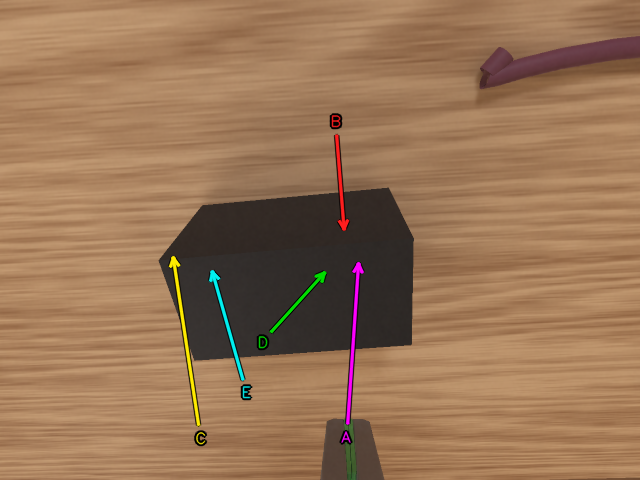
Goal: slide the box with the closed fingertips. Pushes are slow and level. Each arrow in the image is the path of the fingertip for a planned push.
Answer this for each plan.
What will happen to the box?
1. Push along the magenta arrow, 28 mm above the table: It slides, and turns counterclockwise by about 35° (seen from above).
